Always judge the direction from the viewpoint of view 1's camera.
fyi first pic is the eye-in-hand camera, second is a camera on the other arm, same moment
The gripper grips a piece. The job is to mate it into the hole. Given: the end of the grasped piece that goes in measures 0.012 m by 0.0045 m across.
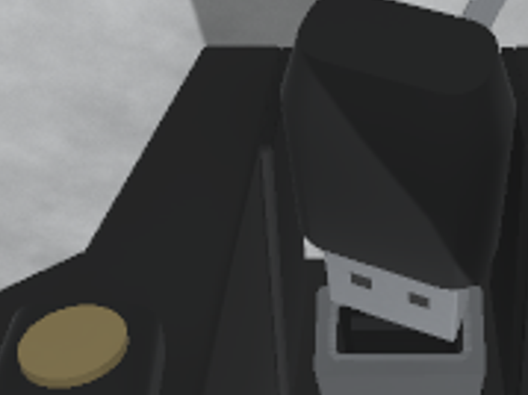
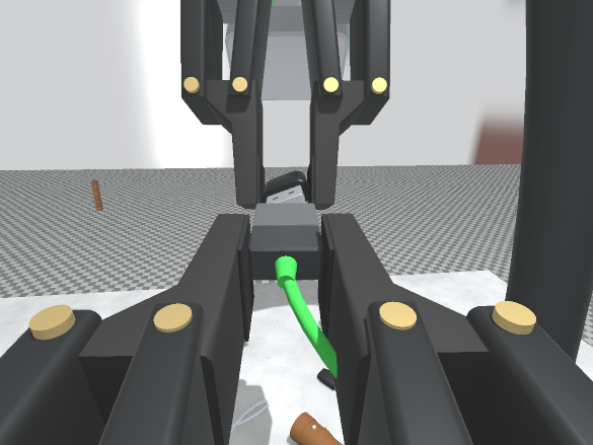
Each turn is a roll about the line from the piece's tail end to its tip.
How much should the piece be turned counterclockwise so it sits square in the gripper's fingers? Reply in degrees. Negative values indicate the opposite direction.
20
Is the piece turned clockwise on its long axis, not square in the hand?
Yes
